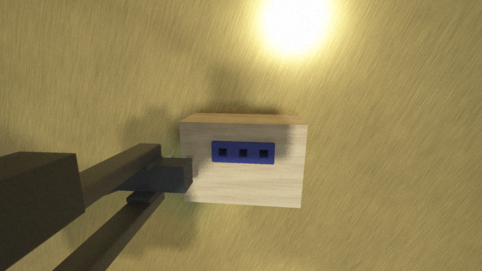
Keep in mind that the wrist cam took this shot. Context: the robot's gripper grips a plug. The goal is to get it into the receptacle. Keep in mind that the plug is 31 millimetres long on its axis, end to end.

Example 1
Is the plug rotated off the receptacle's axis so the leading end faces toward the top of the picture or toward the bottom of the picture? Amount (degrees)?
down, 3 degrees
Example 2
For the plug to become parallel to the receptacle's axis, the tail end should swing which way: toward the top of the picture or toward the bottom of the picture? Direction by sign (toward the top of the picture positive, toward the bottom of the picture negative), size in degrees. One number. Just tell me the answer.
-3
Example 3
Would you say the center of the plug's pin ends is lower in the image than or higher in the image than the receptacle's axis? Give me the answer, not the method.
lower
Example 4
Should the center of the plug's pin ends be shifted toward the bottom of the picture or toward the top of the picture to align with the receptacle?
up
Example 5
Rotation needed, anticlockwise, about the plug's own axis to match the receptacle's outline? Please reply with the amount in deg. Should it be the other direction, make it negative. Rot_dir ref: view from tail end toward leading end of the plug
0
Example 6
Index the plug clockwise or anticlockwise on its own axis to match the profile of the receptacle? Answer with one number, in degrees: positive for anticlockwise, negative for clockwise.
0
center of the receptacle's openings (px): (242, 153)
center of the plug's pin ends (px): (170, 157)
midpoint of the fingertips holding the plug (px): (153, 171)
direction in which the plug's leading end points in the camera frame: [0.07, -0.22, 0.97]
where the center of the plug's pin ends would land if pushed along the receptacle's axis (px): (171, 157)
